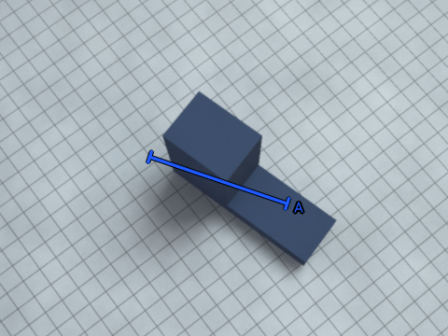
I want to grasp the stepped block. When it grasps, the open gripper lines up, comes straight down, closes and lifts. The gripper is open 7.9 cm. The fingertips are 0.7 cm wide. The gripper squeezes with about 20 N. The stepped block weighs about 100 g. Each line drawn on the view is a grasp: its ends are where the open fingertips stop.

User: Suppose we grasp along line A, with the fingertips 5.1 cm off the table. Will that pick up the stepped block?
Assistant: No.
